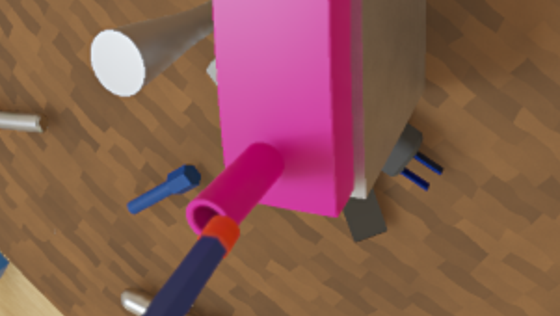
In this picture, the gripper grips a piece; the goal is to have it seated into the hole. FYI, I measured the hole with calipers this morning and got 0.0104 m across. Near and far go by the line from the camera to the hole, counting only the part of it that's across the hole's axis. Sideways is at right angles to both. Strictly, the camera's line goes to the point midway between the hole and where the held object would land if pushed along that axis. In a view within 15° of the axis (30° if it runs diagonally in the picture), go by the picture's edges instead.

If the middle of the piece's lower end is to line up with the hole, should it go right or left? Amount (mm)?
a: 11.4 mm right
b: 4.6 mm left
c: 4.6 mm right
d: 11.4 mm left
b
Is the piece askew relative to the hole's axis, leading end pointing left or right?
left
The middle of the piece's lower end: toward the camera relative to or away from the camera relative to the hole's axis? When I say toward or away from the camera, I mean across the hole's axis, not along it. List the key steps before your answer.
Leading end at [226, 226], hole at [208, 221]
Gap along the axis ≈ 12.0 mm
Pushed straight in, it lands at [245, 205]
Its miss has a component of 36.6 px toward the camera
Scale that way ≈ 2.48 px/mm
Offset = 36.6 / 2.48 = 14.8 mm
Answer: toward
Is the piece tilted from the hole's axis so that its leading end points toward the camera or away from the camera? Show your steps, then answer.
Leading end at [226, 226]
30 mm back along its center line: [182, 289]
If it were straight, that would be at [169, 290]
The difference has a component of 7.9 px toward the camera
At about 2.63 px/mm, that's 7.9 / 2.63 = 3.0 mm
Its rear end leans asin(3.0 / 30) = 6° that way, so its leading end points away from the camera
Answer: away
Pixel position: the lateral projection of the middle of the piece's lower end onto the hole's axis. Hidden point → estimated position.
[188, 242]
